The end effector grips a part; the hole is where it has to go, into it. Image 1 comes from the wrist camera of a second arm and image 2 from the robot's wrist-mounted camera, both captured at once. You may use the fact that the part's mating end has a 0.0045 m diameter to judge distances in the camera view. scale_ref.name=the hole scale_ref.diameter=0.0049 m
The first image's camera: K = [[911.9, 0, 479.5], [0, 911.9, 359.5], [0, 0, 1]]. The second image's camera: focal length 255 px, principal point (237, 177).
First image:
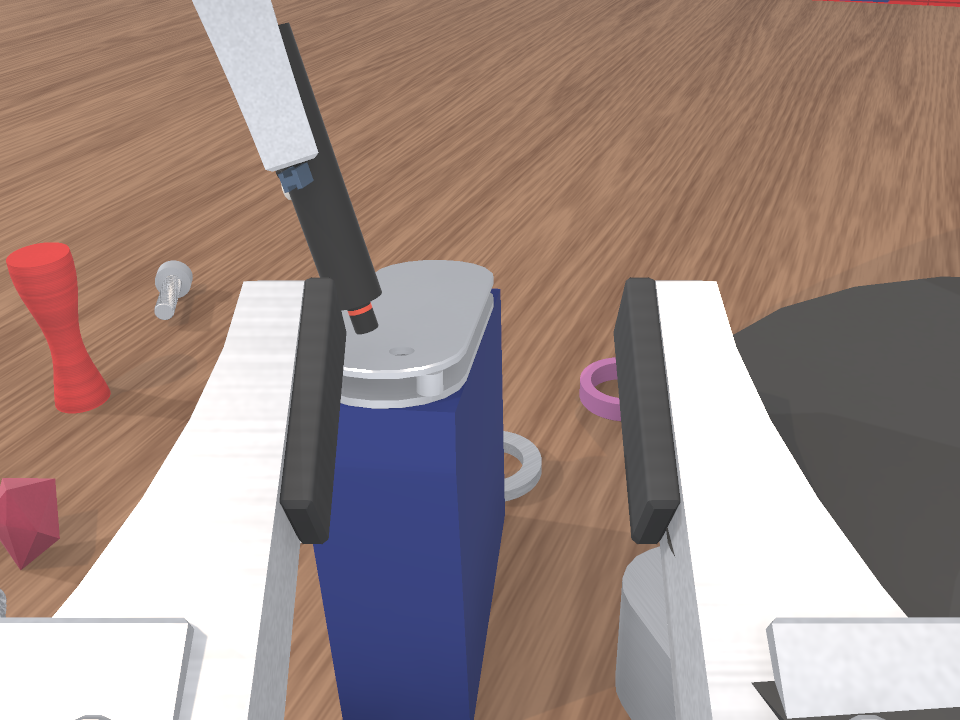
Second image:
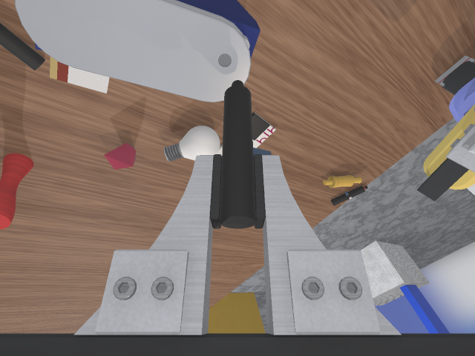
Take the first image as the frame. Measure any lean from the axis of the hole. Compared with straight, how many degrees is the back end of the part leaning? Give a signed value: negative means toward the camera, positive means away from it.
+3°

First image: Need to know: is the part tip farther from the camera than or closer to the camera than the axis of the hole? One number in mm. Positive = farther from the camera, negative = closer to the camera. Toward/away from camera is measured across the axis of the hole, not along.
-5

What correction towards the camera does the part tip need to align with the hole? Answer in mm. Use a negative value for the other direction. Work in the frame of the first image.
-5

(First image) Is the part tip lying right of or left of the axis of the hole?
Left
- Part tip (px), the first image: (367, 329)
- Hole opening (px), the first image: (401, 351)
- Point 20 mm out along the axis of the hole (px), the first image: (397, 249)
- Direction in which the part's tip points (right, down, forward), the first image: [0.28, 0.90, 0.33]
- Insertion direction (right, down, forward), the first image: [0.01, 0.93, 0.37]
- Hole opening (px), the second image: (224, 60)
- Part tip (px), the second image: (237, 84)
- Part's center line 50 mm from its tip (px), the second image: (237, 210)
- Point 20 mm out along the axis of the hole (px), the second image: (227, 84)
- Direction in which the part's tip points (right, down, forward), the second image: [0.00, -0.86, 0.50]
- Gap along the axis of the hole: 6 mm
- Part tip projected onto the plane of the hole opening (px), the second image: (236, 77)
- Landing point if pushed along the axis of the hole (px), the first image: (369, 361)
